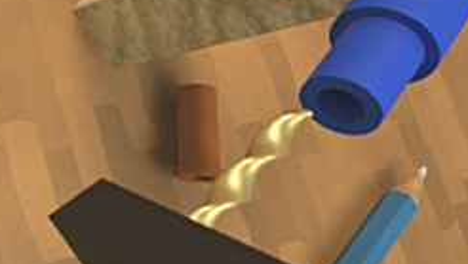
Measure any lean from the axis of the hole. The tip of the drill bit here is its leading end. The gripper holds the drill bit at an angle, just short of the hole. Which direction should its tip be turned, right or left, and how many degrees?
Left, 3 degrees

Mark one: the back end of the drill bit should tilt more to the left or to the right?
right

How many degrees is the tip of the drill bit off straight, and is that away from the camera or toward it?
2°, away from the camera

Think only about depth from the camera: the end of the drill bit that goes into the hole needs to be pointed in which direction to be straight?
Toward the camera

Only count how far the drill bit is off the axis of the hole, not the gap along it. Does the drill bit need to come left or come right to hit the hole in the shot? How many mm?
Right, 4 mm

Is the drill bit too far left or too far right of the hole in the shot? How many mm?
Left, 4 mm

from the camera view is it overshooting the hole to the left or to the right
to the left

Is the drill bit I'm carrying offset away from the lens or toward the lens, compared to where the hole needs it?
It's offset toward the lens.

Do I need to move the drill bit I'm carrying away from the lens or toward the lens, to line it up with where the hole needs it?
I need to move it away from the lens.

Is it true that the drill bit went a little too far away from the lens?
No
